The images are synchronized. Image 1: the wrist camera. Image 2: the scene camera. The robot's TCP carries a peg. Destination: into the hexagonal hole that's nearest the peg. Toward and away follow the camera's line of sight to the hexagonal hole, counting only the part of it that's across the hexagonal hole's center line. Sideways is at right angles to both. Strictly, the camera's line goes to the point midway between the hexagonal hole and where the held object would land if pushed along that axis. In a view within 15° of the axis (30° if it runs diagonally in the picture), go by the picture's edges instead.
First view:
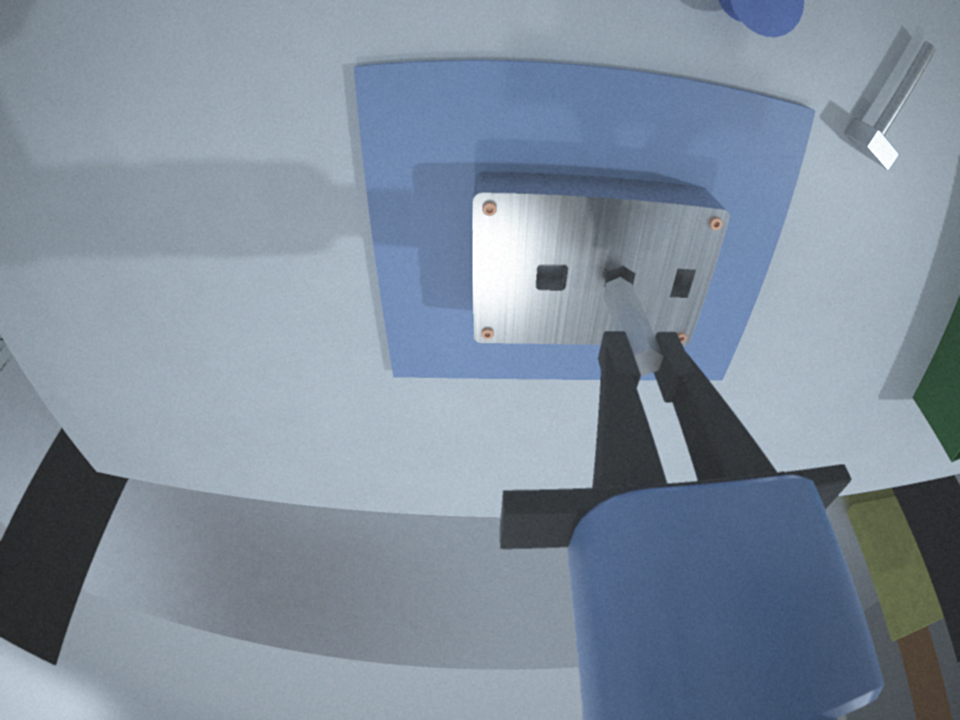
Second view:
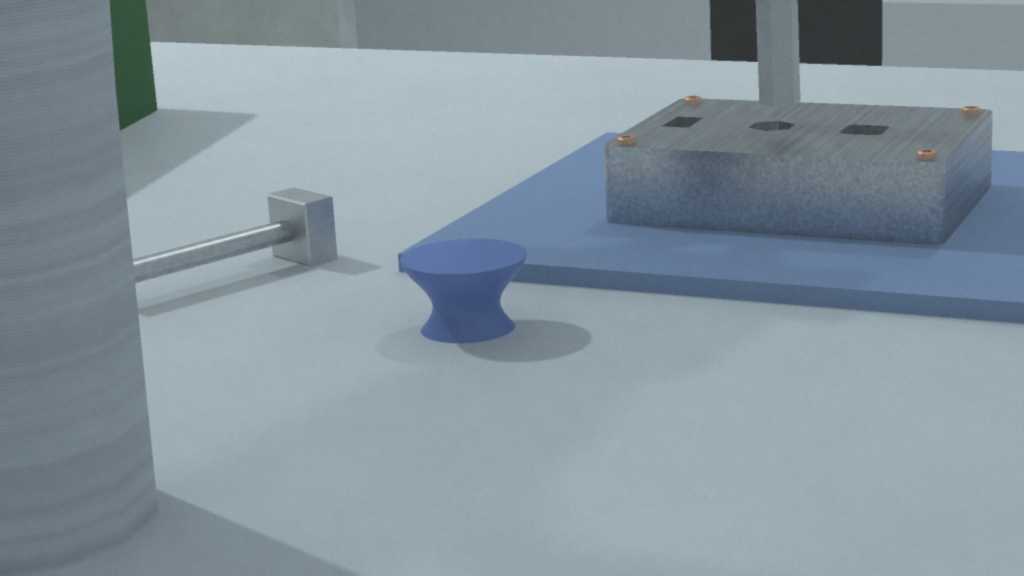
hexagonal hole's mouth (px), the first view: (619, 280)
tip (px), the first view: (617, 290)
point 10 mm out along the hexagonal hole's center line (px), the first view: (625, 295)
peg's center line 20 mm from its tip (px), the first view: (631, 324)
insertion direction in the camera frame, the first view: [0.02, -0.67, 0.74]
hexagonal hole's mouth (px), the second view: (771, 125)
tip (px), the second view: (779, 102)
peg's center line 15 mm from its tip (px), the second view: (778, 48)
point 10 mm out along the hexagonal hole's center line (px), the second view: (771, 90)
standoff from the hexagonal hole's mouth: 6.6 mm
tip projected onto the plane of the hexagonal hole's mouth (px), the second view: (780, 125)
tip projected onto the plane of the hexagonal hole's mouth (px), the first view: (613, 280)
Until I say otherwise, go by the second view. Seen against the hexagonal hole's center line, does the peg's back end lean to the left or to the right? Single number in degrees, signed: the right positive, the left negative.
-1
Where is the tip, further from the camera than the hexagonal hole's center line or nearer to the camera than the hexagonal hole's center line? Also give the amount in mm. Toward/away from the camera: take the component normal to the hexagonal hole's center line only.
0.4 mm nearer
